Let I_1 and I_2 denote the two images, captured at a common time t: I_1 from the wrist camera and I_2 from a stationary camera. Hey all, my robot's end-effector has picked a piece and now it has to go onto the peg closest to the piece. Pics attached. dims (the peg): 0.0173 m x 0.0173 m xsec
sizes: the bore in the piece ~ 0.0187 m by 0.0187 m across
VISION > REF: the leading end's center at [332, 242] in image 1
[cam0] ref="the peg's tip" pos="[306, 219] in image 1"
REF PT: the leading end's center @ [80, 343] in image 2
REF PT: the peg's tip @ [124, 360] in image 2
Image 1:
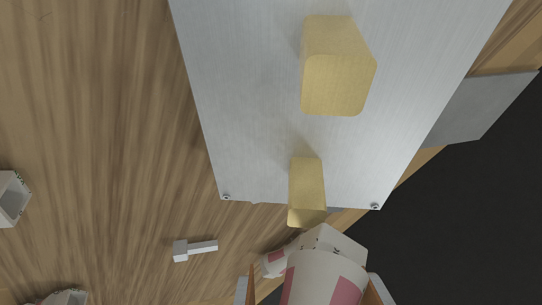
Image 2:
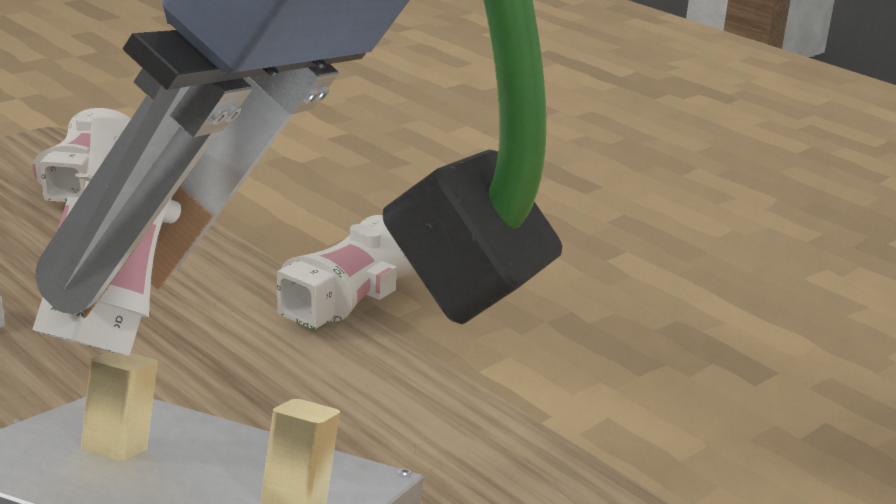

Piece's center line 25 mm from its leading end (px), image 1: [316, 298]
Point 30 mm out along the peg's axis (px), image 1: [308, 292]
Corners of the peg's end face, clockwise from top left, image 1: [288, 207], [328, 210], [322, 229], [286, 226]
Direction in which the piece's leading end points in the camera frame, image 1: [0.41, -0.66, 0.64]
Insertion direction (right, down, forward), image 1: [0.07, -0.71, 0.70]
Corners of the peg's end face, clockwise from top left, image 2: [87, 359], [117, 349], [161, 361], [131, 371]
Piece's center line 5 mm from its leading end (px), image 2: [85, 328]
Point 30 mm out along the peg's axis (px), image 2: [134, 273]
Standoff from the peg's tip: 6 mm
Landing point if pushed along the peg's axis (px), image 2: [78, 361]
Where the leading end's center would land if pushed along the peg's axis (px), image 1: [330, 229]
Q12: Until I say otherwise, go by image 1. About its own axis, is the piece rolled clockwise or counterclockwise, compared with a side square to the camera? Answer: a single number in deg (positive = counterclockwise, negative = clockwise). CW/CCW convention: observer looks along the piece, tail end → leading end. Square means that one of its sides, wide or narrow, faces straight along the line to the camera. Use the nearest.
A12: -25.8
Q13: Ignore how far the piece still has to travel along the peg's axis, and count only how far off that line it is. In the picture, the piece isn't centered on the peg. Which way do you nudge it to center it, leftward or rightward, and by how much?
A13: Leftward, 11 mm
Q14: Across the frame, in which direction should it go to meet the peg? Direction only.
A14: left
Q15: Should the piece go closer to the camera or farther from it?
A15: Closer
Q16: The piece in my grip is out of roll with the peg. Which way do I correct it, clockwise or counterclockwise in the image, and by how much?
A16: Counterclockwise, by 21.9°.
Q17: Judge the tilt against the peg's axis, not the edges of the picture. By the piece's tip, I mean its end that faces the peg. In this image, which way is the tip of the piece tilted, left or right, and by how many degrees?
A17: Right, 19.9 degrees
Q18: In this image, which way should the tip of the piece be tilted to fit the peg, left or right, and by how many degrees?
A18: Left, 19.9 degrees
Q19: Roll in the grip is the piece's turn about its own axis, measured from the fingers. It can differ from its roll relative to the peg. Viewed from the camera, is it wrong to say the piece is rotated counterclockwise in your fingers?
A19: Yes
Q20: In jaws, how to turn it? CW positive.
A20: -23.6°
